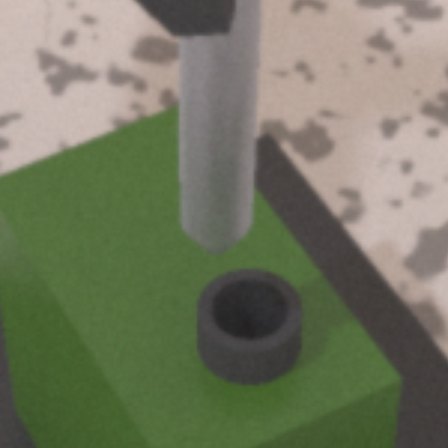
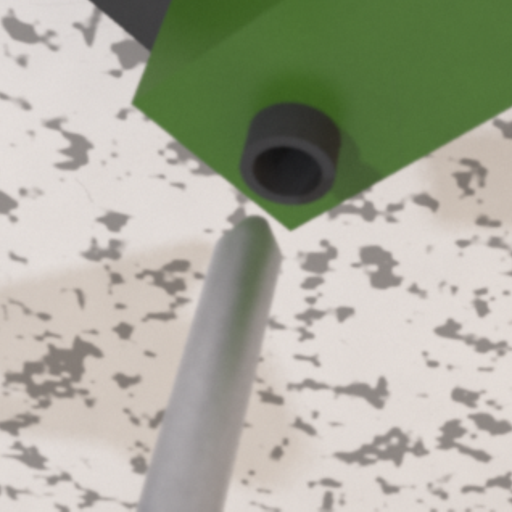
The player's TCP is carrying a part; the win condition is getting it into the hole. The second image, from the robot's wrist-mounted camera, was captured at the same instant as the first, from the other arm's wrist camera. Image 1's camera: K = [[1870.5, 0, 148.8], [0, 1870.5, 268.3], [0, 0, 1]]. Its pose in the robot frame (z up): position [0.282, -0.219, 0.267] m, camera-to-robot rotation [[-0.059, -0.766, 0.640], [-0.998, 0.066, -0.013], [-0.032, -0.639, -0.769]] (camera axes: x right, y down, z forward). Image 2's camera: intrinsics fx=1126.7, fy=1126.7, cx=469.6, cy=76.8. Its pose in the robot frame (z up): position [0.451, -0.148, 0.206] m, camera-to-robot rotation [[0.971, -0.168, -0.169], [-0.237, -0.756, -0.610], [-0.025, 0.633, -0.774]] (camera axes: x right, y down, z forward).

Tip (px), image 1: x=215, y=244
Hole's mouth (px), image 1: x=249, y=309
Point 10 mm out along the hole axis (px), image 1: x=250, y=248
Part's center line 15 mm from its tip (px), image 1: x=217, y=146
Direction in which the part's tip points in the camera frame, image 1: [0.02, 0.61, 0.79]
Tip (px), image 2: x=256, y=223
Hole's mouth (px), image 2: x=287, y=171
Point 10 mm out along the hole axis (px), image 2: x=273, y=234
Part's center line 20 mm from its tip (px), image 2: x=214, y=381
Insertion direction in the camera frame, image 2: [0.03, -0.63, 0.77]
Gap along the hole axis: 11.5 mm
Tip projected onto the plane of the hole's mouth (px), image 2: x=273, y=150
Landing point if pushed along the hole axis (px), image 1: x=216, y=314
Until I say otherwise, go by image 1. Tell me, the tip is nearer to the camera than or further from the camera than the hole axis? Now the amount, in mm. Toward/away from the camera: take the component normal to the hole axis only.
0.7 mm nearer
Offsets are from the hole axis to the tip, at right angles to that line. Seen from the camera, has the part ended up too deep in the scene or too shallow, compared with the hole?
Too shallow
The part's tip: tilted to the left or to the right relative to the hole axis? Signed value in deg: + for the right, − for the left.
-1.0
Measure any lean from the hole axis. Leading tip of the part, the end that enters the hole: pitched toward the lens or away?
Away
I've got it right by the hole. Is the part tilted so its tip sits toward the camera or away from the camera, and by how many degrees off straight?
Tip away from the camera, 1.9°
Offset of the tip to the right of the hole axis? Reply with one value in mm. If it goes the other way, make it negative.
-3.5
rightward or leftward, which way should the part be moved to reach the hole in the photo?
rightward
